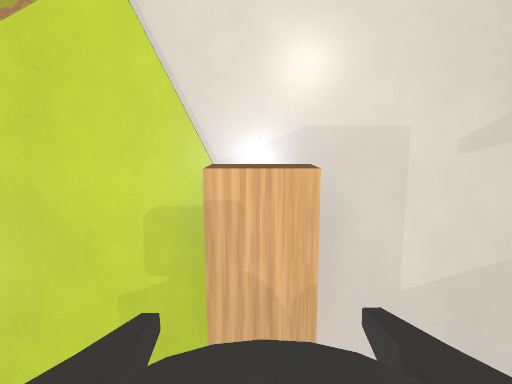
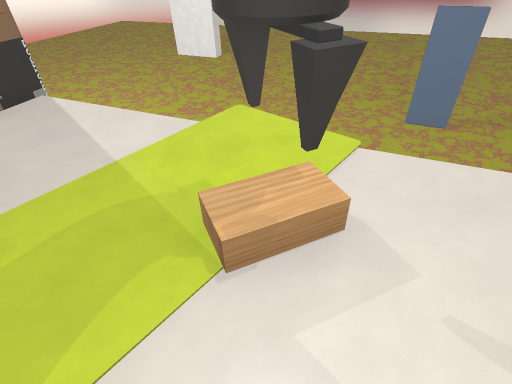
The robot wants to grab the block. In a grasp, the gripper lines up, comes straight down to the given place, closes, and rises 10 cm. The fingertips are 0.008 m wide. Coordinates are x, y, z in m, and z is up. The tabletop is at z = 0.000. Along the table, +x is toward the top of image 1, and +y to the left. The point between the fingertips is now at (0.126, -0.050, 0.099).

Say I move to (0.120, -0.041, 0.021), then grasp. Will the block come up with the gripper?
No.

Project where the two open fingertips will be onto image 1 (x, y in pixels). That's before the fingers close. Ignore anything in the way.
(183, 261) and (307, 258)

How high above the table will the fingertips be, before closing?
0.021 m
